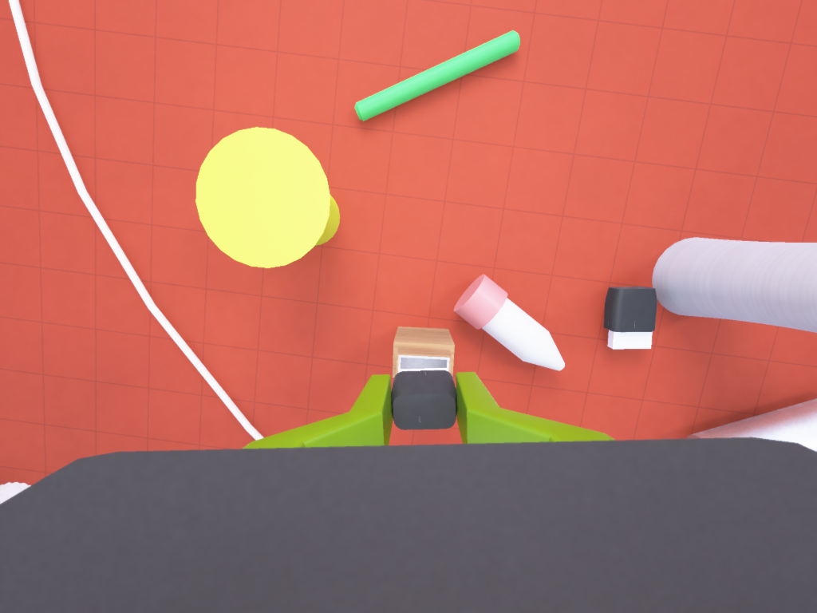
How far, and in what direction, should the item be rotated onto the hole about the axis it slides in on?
4.7 degrees clockwise
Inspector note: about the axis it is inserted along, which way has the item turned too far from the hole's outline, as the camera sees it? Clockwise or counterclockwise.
counterclockwise
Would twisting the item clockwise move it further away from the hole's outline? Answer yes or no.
No
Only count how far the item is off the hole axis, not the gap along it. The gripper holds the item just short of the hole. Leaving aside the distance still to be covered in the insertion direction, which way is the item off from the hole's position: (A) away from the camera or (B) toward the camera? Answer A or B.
A
